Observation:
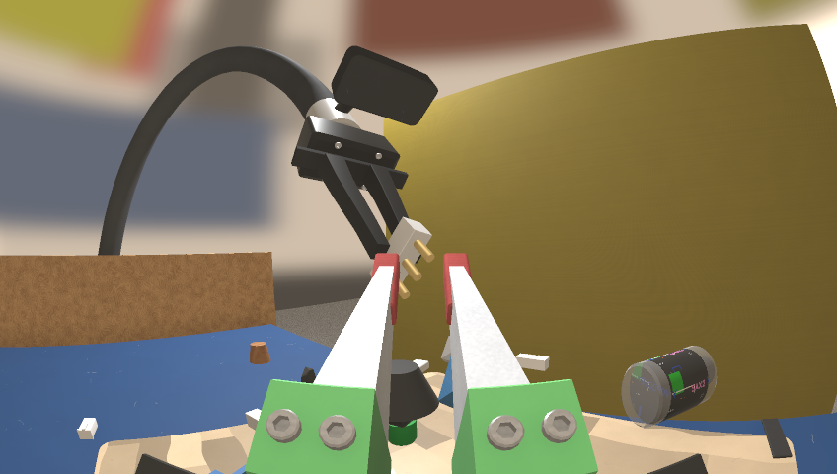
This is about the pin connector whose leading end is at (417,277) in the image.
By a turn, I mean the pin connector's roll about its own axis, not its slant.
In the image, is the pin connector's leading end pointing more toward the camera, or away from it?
Toward
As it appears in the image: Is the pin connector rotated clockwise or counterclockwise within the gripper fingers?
Clockwise
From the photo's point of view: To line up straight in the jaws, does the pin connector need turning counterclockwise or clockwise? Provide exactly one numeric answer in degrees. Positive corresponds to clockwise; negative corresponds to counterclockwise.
-9.1
